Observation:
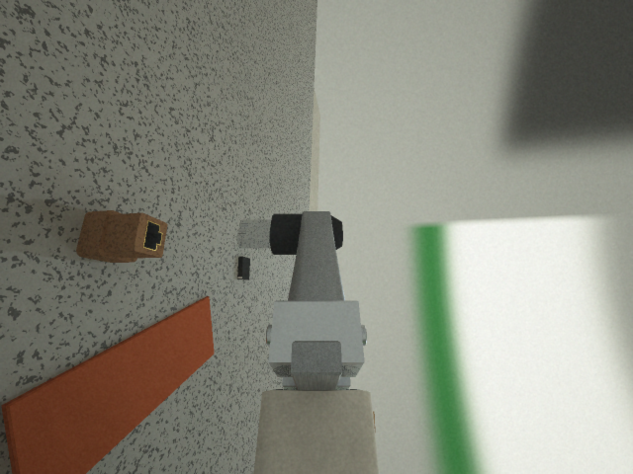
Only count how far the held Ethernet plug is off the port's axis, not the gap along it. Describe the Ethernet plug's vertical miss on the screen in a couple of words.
Too far down

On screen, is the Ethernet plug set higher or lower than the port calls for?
lower

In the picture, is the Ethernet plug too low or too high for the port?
It's too low in the picture.

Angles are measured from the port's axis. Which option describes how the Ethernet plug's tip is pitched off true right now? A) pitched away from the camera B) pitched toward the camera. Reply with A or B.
B

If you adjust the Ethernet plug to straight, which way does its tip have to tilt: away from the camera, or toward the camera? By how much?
Away from the camera, 11 degrees

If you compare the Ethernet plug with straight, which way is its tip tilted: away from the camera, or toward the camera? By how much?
Toward the camera, 11 degrees

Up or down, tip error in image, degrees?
Up 3°

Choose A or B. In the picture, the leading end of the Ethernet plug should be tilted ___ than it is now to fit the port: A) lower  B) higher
A

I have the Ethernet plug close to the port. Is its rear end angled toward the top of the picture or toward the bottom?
Bottom

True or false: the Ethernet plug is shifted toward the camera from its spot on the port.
False
